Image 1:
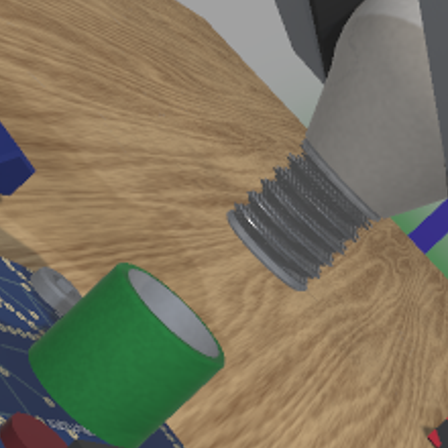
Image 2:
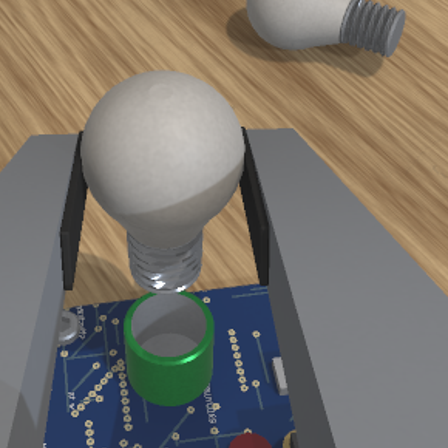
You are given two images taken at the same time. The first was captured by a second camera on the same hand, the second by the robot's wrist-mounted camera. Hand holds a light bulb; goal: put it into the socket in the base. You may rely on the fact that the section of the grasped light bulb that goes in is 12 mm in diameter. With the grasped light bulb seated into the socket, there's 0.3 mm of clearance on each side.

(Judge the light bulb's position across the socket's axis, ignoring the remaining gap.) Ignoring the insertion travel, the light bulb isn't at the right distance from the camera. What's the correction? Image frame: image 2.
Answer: Bring it closer to the camera.

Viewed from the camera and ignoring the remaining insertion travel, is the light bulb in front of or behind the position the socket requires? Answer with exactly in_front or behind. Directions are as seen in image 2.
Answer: behind
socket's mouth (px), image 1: (174, 313)
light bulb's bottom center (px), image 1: (264, 254)
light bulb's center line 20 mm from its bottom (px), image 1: (400, 125)
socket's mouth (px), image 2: (168, 324)
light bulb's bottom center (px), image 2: (165, 266)
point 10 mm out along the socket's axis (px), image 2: (167, 287)
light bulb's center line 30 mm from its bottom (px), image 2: (162, 133)
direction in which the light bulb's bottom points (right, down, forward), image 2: [0.02, 0.74, 0.68]
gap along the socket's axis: 10.6 mm
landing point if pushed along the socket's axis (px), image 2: (166, 305)
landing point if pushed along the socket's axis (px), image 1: (192, 321)

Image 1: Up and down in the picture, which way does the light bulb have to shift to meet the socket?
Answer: Up

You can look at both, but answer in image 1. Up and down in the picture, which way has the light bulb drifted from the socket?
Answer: Down
